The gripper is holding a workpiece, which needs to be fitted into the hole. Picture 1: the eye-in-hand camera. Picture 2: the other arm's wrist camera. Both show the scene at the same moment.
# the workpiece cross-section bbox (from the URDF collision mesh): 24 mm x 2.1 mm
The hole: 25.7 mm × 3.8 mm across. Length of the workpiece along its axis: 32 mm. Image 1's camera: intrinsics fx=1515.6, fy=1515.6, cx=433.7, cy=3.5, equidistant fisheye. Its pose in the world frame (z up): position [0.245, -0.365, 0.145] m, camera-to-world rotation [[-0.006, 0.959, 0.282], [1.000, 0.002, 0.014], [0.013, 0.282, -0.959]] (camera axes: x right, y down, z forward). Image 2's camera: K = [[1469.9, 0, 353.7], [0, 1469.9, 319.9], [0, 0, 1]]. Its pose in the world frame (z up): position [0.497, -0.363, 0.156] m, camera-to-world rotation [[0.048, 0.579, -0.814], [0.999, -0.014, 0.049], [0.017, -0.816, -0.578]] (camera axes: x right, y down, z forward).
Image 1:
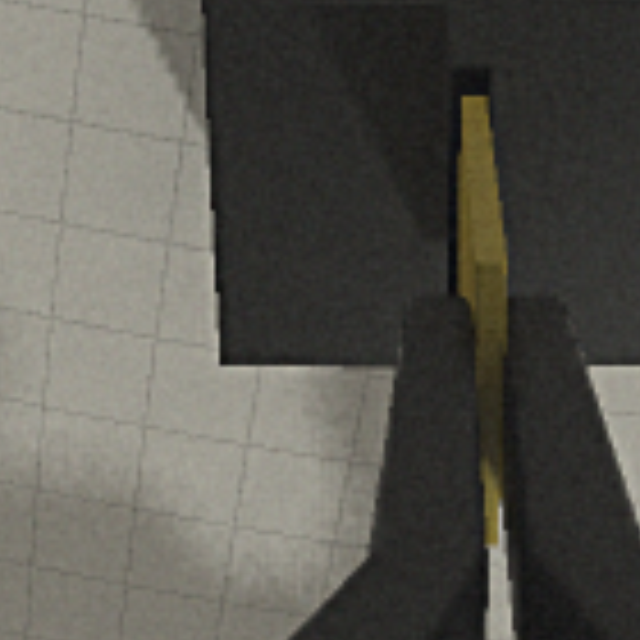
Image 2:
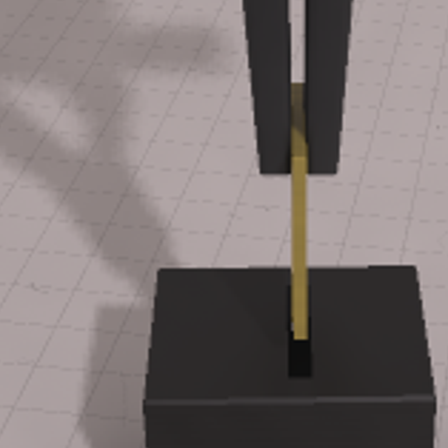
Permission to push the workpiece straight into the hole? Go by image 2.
Yes. It's lined up and straight, so slide it straight in.
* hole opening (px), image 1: (469, 198)
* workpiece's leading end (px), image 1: (471, 221)
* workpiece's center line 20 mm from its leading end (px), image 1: (480, 330)
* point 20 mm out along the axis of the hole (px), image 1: (477, 297)
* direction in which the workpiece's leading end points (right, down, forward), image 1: [-0.01, -0.28, 0.96]
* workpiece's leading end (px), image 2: (298, 296)
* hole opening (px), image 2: (299, 329)
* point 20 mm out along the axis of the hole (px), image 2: (298, 225)
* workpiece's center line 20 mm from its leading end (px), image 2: (298, 188)
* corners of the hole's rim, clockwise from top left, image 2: (286, 285), (309, 285), (312, 377), (288, 377)
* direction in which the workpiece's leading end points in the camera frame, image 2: [-0.02, 0.81, 0.58]
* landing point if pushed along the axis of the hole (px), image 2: (299, 327)
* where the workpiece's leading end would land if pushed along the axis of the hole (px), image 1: (468, 193)
